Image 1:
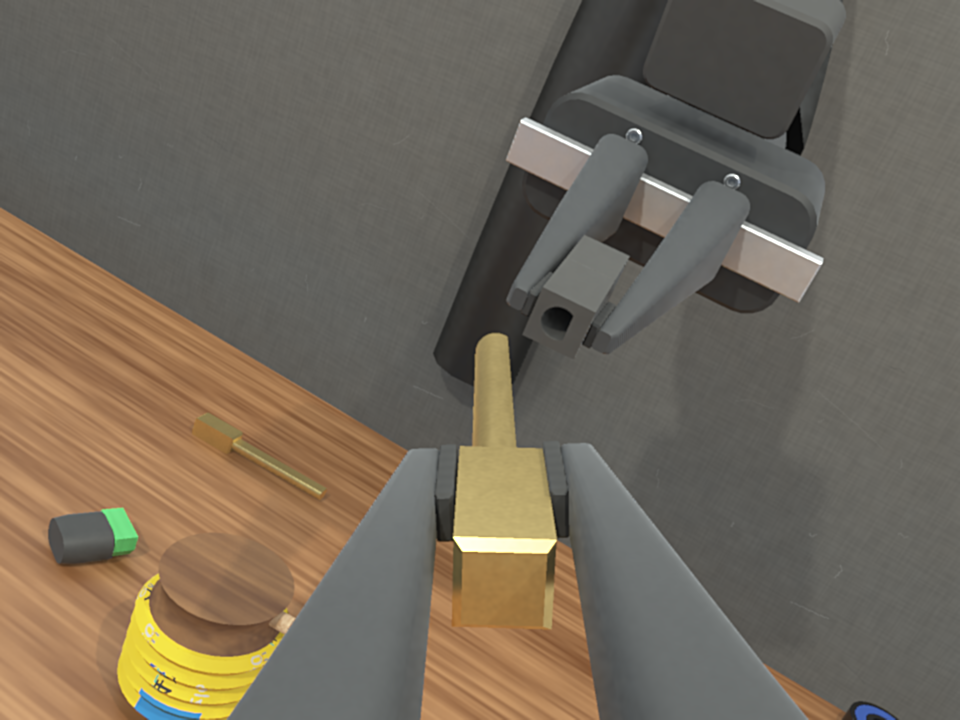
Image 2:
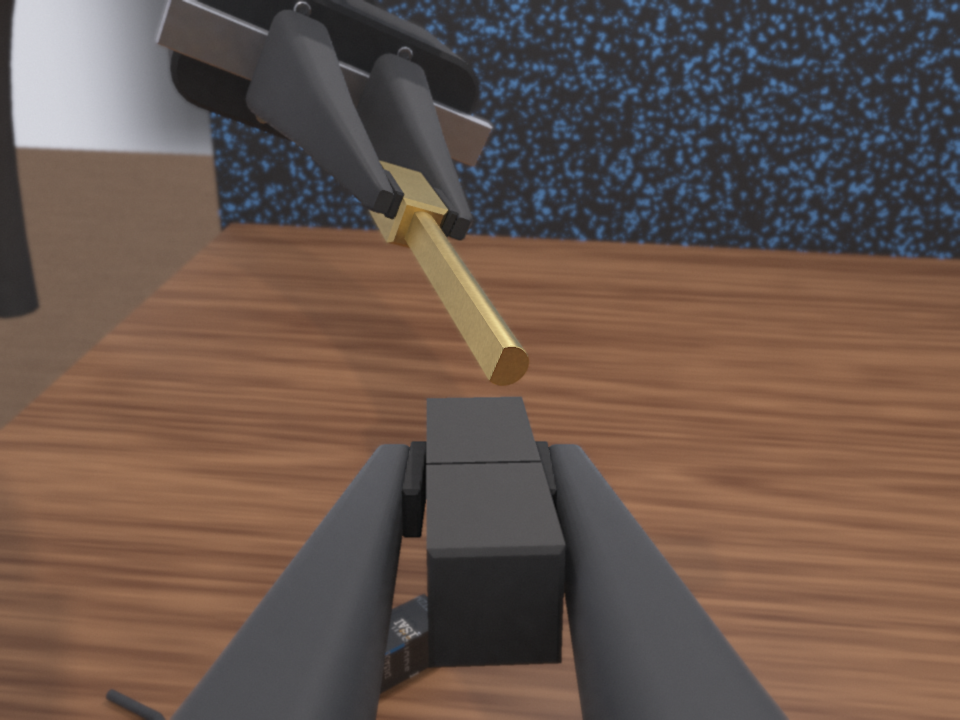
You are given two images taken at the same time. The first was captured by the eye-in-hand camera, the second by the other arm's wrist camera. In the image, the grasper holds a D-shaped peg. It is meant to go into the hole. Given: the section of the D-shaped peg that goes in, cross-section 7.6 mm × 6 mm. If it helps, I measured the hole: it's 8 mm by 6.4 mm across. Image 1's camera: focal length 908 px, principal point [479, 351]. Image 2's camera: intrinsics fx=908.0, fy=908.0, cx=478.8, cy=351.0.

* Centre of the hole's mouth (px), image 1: [558, 323]
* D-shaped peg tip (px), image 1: [495, 352]
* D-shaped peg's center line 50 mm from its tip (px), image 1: [499, 456]
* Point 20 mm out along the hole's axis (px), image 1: [533, 360]
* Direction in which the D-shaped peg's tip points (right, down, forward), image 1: [0.01, -0.29, 0.96]
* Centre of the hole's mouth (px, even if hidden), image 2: [474, 441]
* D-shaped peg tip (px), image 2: [507, 366]
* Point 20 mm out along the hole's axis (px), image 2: [468, 391]
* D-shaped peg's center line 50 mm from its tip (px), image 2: [428, 243]
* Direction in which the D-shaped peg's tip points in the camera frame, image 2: [0.30, 0.50, -0.81]
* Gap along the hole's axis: 26.8 mm
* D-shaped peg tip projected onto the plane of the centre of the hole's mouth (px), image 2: [524, 428]
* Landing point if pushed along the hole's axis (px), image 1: [533, 303]

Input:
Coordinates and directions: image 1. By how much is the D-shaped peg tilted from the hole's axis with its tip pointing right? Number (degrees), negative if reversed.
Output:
-18

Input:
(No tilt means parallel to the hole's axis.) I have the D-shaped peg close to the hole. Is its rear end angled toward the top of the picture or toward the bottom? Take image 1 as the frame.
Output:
Top

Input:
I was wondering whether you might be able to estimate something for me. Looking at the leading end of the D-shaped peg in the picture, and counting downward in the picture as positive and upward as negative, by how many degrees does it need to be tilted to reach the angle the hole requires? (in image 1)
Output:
-8°

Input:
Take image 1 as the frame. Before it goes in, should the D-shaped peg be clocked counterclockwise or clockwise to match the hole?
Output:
clockwise

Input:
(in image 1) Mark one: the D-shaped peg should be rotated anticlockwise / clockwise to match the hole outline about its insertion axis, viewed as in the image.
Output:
clockwise

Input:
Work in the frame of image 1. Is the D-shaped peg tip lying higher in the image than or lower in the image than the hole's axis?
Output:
Higher

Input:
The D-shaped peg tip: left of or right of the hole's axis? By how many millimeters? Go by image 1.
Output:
Left, 5.7 mm
